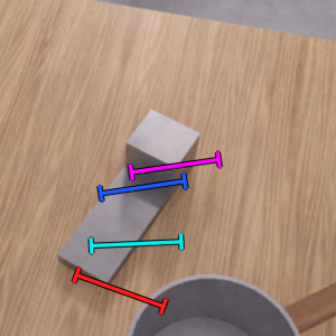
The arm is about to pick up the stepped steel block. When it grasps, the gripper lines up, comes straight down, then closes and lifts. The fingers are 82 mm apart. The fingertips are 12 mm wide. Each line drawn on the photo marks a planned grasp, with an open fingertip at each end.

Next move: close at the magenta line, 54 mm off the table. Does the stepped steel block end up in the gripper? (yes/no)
no
